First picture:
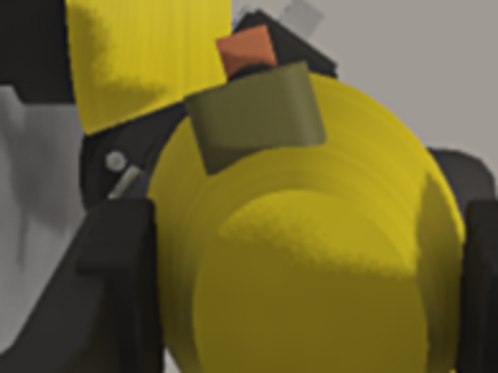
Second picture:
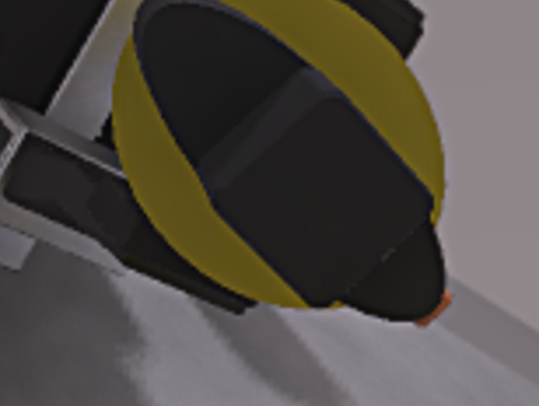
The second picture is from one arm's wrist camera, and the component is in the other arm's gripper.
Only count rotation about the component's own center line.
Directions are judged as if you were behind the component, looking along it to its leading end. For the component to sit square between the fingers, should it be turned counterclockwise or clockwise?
clockwise
